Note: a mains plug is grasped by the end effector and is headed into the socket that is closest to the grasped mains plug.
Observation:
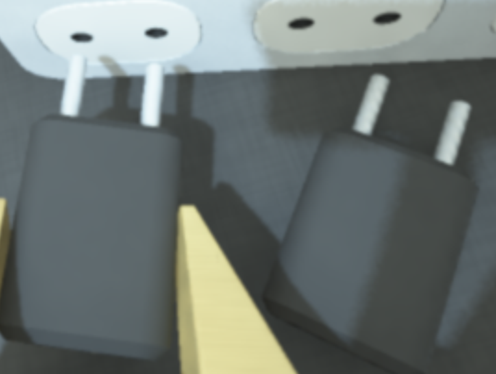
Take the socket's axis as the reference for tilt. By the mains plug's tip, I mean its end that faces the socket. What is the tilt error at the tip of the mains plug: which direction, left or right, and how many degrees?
Right, 5°
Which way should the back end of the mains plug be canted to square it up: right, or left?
It should be canted right.
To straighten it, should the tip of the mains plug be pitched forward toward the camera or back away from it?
The tip should be pitched forward toward the camera.
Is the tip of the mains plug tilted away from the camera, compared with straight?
Yes
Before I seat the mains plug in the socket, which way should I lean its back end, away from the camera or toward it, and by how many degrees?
Away from the camera, by 3 degrees.
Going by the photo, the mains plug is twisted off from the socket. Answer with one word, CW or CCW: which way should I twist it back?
CCW
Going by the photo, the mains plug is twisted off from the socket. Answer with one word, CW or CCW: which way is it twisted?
CW
